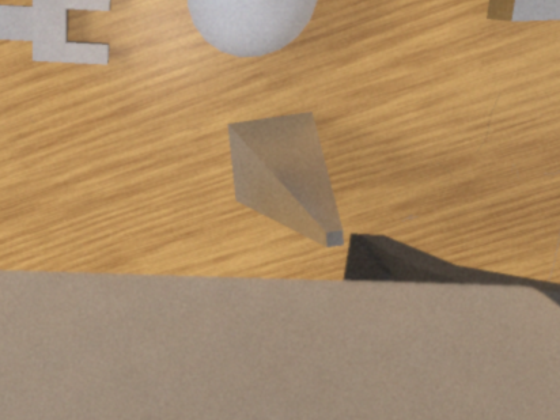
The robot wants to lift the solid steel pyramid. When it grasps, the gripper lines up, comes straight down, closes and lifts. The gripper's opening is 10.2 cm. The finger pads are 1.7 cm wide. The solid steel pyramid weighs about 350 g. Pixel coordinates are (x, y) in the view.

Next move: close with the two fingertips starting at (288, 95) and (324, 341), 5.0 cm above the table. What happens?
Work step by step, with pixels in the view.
Way in: clear.
The fingers overlap it by 3.2 cm from their tips.
Width at the pads: 1.7 cm
Once gripped, the pads press on it about 10° from head-on.
Weight: about 350 g
Center of mass: (286, 174), 0.0 cm horizontally from the middle of where it's gripped
The pads can hold that.
Answer: It's held firmly, and lifts cleanly.
